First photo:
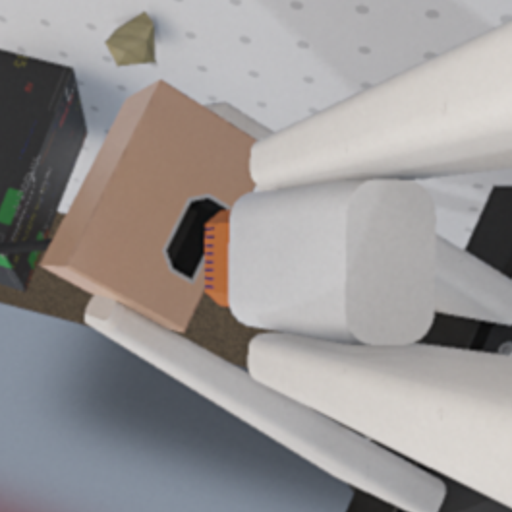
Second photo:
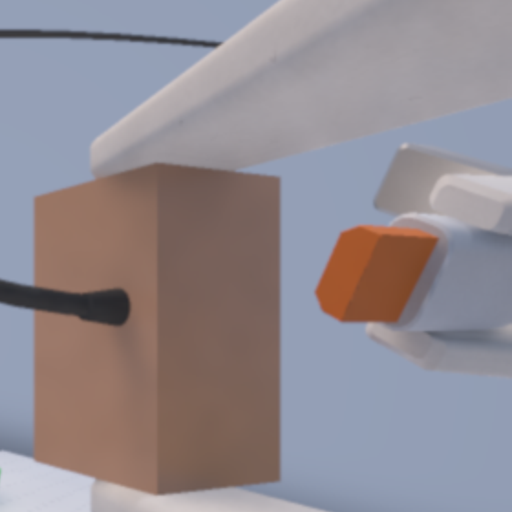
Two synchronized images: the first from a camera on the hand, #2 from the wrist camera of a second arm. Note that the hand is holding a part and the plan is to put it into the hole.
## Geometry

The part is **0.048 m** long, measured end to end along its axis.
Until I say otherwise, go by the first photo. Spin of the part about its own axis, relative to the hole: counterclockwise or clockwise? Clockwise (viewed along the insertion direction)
Counterclockwise

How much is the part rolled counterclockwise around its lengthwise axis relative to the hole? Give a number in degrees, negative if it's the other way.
27.5

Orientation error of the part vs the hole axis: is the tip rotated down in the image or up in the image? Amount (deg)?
Up, 0.4°

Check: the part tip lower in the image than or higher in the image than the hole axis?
Lower

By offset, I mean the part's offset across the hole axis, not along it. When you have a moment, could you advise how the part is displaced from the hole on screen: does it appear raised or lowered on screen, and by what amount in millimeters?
Lowered, 4.6 mm

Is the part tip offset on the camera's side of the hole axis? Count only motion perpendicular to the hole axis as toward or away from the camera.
Yes

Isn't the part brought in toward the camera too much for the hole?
Yes
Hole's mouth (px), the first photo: (194, 234)
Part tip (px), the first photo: (223, 257)
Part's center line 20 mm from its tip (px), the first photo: (278, 259)
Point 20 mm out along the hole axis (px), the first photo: (235, 232)
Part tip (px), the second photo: (343, 270)
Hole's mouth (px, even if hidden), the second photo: (240, 309)
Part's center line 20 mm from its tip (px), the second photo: (415, 273)
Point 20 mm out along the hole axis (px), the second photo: (326, 310)
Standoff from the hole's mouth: 28.7 mm
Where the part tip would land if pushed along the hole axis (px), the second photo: (223, 265)
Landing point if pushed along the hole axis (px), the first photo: (166, 257)

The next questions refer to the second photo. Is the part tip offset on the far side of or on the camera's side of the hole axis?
Far side

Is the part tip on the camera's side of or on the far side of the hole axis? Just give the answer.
Far side

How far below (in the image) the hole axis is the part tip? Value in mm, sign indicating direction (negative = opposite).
-6.9
